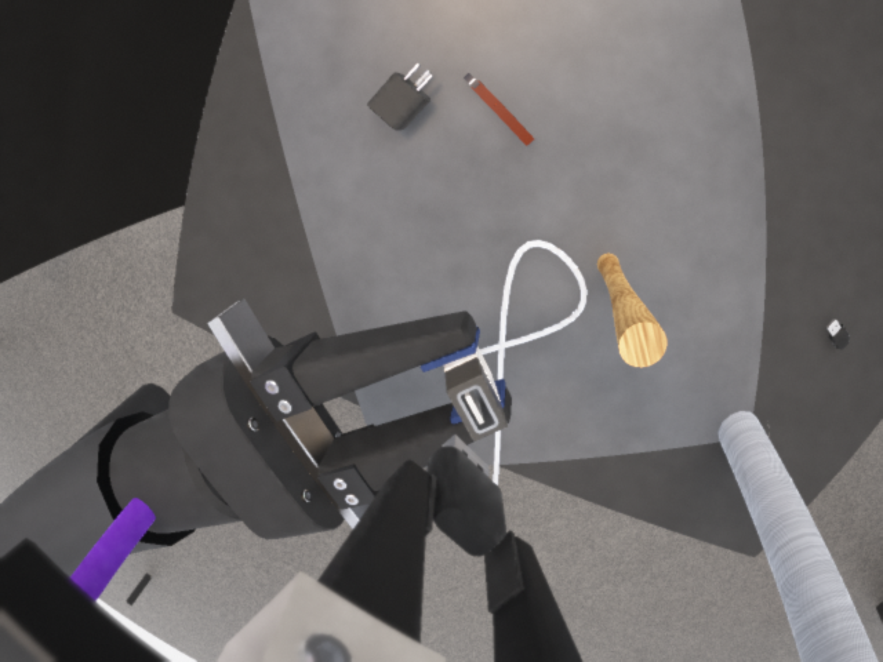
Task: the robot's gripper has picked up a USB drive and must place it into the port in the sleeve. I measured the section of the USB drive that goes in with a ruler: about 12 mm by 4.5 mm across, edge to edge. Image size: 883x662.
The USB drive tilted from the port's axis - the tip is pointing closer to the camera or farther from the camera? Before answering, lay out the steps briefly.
Tip at (465, 456)
30 mm back along its center line: (465, 523)
If it were straight, that would be at (477, 542)
The difference has a component of 18.9 px closer to the camera
At about 3.75 px/mm, that's 18.9 / 3.75 = 5.0 mm
Its tail end leans asin(5.0 / 30) = 10° that way, so its tip points farther from the camera
Final answer: farther

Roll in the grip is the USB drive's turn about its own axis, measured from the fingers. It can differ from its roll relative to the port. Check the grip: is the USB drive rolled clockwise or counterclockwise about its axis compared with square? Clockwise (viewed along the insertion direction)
clockwise

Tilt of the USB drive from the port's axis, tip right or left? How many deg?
3 deg right

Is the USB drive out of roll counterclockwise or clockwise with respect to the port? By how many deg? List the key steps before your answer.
Across its tip, its midline runs from (458, 461) to (472, 450)
Matched to the port, that would run from (457, 459) to (474, 452)
So it's rolled about 18° counterclockwise
Final answer: 18 deg counterclockwise

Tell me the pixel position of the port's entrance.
(478, 410)

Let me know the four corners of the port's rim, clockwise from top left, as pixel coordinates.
(459, 395), (477, 387), (495, 423), (479, 431)

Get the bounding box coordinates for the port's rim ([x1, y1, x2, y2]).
[459, 387, 495, 431]

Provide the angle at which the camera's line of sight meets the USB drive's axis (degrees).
25

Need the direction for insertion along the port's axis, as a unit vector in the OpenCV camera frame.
[-0.04, -0.33, 0.94]

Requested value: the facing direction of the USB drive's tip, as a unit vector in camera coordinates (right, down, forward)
[0.05, -0.18, 0.98]

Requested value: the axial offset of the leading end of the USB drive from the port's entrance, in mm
19.0

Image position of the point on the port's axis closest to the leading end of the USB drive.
(486, 447)

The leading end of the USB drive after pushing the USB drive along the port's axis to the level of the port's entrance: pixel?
(460, 417)
